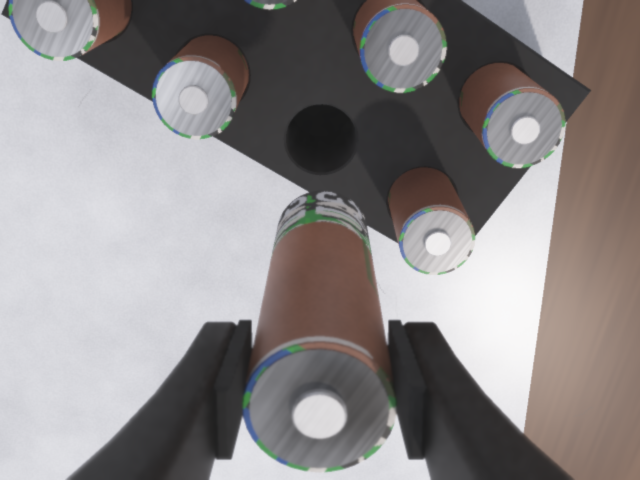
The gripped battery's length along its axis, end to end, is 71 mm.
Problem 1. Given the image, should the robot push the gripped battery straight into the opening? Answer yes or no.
No. Tilt the gripped battery's back end 5° further from the camera, pivoting on its leading end. Shift the gripped battery 5 mm nearer to the camera. Then push it straight in.

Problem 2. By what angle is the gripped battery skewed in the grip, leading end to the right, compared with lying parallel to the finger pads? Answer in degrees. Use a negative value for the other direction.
1

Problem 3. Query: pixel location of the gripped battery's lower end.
(322, 233)

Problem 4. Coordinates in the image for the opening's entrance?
(321, 139)

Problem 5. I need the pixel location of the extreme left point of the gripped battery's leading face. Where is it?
(277, 233)

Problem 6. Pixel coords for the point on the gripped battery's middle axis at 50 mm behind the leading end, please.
(320, 338)

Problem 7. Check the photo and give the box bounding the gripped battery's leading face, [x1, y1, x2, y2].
[277, 190, 367, 274]

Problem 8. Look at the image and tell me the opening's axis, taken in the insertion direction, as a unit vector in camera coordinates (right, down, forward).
[0.00, -0.43, 0.90]

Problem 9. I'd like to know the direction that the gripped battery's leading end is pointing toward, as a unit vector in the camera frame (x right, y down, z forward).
[0.01, -0.35, 0.94]

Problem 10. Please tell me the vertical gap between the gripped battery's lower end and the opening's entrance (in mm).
56 mm

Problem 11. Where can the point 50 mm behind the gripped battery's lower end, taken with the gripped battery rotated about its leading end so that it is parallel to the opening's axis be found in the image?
(323, 360)

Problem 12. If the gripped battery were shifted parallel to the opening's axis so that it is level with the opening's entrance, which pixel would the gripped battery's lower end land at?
(321, 156)

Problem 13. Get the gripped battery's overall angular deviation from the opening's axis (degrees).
5°
